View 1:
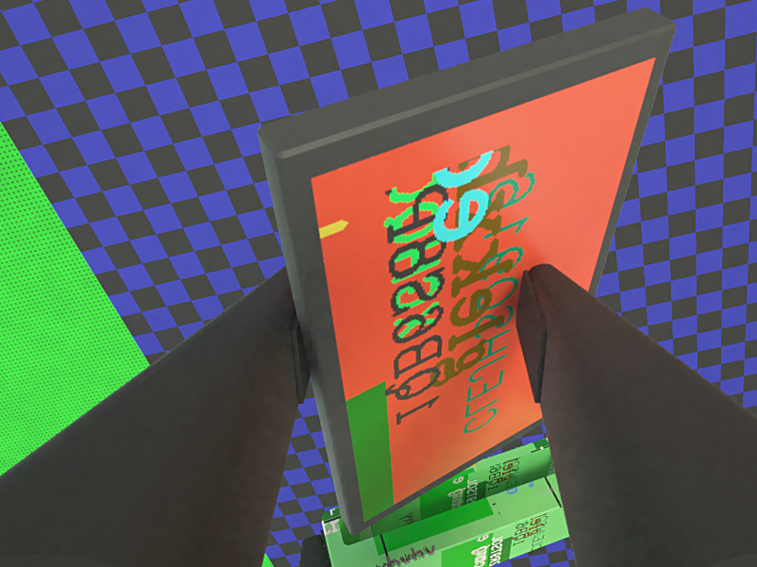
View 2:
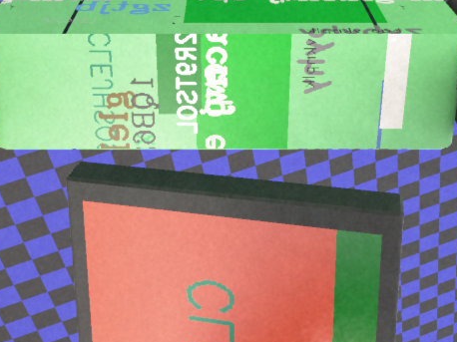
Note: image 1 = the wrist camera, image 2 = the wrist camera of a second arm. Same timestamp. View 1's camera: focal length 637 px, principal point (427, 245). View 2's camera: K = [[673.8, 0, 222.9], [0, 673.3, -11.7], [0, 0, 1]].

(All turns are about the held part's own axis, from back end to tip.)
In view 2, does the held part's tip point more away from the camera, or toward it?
toward

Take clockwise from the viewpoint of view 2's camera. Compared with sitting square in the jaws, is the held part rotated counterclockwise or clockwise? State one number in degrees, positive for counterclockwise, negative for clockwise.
-31
